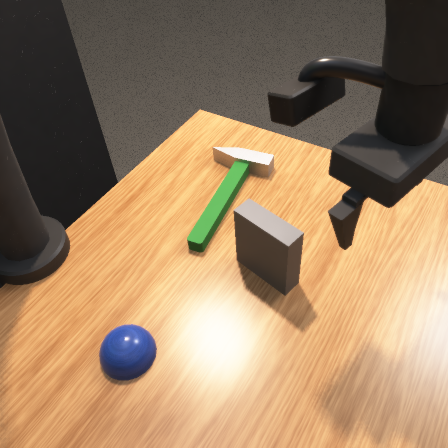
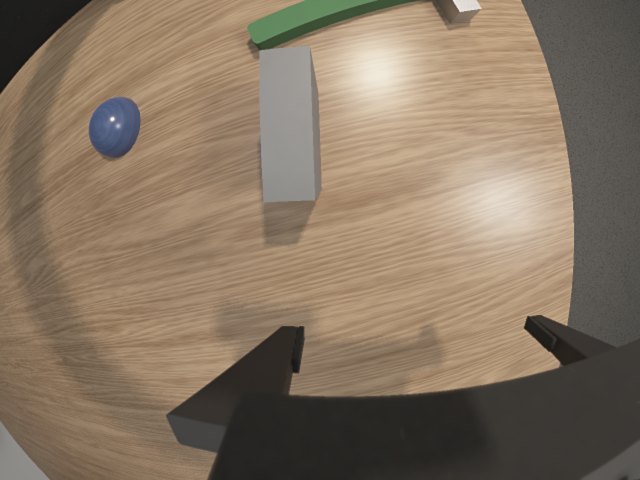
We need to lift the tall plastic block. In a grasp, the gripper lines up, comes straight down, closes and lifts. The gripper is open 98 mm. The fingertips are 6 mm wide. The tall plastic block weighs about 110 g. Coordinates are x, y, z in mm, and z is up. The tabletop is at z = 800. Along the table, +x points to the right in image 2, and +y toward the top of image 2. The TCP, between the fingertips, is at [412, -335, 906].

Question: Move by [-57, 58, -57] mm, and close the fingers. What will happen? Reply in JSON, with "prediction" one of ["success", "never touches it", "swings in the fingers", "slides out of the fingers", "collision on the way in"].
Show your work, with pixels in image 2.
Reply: Open fingertips: [212, 177] and [391, 176]
Their height above the table: 49 mm
Way in: clear.
The fingers overlap it by 30 mm from their tips.
Width at the pads: 22 mm
Once gripped, the pads press on it head-on.
Weight: about 110 g
Center of mass: [297, 133], 24 mm horizontally from the middle of where it's gripped
The pads can hold that.
Answer: {"prediction": "success"}
